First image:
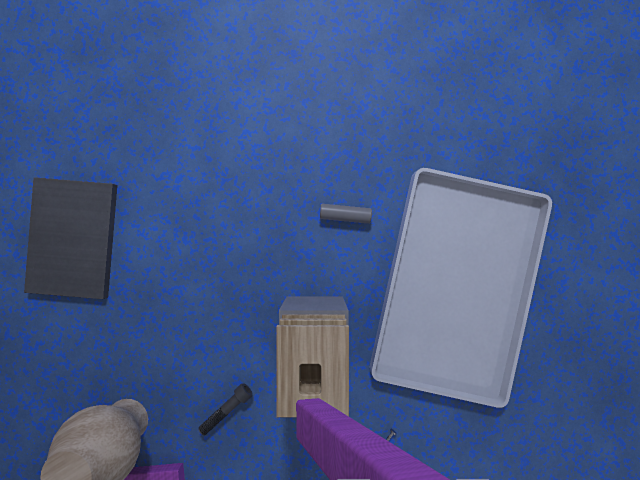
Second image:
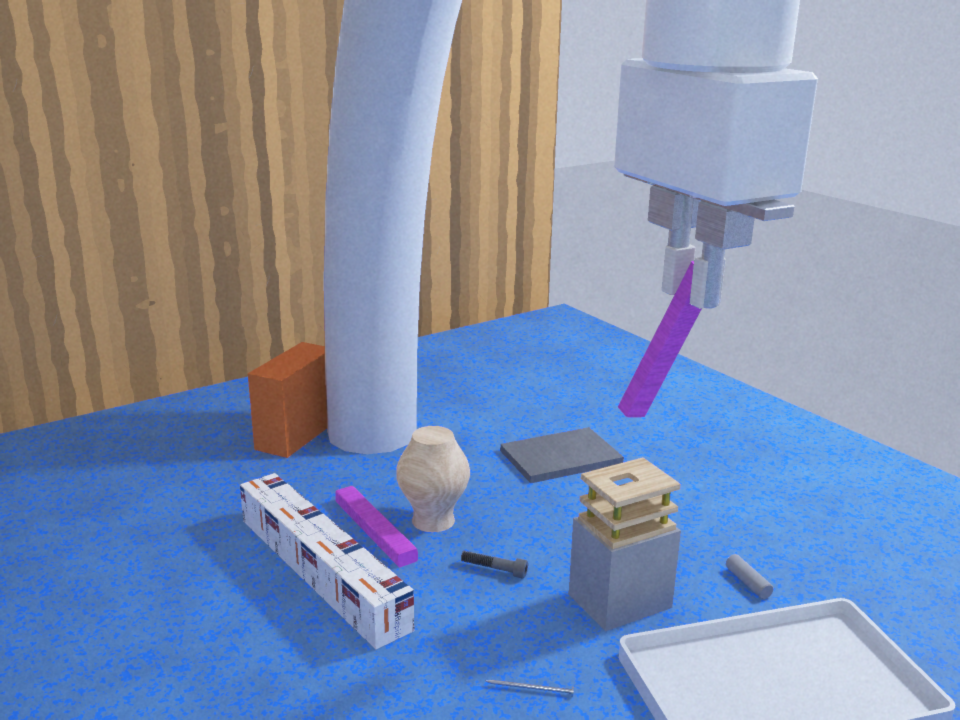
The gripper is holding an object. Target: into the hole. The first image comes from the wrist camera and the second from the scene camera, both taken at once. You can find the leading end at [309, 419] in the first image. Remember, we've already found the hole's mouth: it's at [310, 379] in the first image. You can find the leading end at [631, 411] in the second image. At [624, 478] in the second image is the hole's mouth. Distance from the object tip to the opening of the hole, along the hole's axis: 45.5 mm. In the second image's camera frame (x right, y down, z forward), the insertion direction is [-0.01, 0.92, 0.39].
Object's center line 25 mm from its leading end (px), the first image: [327, 434]
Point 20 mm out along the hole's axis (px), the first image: [309, 394]
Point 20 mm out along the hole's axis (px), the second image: [626, 449]
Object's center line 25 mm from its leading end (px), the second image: [649, 377]
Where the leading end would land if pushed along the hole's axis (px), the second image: [625, 479]
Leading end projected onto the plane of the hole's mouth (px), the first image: [311, 378]

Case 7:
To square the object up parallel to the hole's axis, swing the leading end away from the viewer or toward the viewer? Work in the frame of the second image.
Toward

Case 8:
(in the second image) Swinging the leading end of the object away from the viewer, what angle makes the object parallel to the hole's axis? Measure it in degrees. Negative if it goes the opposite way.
-4

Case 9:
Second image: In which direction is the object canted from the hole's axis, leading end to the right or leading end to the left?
Left

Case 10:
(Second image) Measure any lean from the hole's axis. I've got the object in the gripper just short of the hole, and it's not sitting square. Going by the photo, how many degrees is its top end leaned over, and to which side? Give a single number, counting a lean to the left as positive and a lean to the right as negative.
-20°

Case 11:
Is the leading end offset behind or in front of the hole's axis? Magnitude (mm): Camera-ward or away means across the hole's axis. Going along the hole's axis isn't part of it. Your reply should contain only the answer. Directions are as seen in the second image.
0.2 mm in front

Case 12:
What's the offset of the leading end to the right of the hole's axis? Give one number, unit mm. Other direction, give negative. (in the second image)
0.9
